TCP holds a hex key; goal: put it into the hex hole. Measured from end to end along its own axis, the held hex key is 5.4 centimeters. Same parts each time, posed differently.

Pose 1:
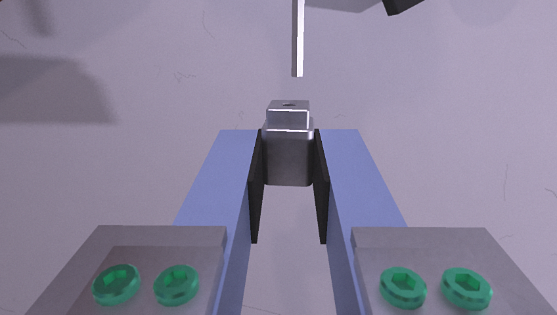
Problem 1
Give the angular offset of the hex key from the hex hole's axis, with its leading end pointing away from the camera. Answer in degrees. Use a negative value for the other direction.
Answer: 1
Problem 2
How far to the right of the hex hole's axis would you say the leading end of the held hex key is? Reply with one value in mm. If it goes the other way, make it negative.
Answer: 2.4
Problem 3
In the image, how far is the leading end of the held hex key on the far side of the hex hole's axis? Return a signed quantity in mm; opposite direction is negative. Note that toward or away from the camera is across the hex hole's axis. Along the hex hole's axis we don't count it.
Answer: 2.2
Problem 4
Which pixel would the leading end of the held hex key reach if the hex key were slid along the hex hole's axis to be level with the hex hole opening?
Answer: [296, 102]

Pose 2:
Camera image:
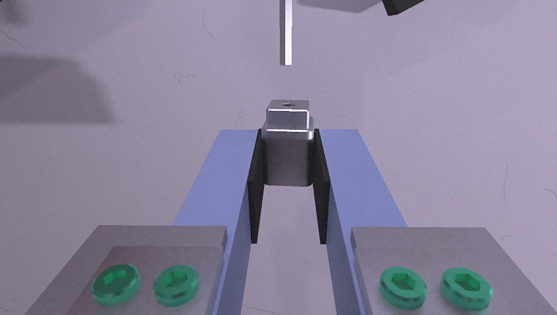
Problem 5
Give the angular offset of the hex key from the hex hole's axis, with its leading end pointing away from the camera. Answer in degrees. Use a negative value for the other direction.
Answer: 0
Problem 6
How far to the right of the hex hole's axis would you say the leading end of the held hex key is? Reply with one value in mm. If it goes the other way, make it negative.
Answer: -1.0
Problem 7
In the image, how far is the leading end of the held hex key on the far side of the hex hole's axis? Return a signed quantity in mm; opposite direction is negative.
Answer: -0.8
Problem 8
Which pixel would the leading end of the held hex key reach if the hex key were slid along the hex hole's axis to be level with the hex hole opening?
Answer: [285, 104]

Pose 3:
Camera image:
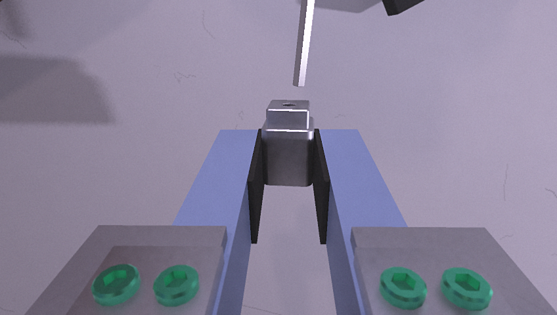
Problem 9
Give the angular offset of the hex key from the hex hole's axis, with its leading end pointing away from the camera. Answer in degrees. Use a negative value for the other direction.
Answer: 4
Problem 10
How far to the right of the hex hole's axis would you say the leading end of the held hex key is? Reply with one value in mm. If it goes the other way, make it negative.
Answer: 2.7
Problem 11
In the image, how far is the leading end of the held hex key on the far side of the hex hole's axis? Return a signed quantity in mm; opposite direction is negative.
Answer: -2.4
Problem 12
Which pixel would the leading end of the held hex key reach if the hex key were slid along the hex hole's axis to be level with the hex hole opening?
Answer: [298, 106]

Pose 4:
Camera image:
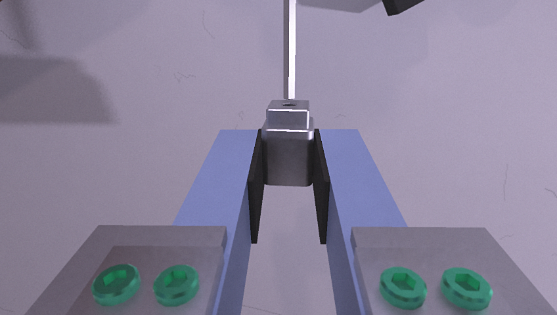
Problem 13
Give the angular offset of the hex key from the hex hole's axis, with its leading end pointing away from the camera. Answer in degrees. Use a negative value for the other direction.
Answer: 0
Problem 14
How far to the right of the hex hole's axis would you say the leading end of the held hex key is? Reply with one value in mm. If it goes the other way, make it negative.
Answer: 0.0
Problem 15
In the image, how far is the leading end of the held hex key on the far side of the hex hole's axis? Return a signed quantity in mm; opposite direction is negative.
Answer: 0.0
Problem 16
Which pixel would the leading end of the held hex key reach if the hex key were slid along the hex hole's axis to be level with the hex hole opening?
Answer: [289, 104]

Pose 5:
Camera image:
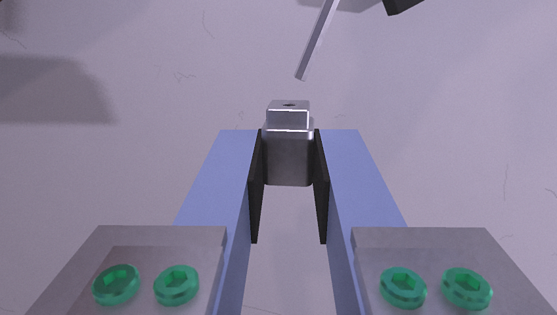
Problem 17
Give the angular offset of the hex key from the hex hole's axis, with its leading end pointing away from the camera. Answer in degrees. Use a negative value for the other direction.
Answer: 0
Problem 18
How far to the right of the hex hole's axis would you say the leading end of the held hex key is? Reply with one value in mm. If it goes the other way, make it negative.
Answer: 2.9
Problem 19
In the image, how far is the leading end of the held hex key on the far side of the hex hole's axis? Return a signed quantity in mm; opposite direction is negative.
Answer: -4.4
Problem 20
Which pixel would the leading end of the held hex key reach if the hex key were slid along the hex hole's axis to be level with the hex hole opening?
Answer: [298, 107]
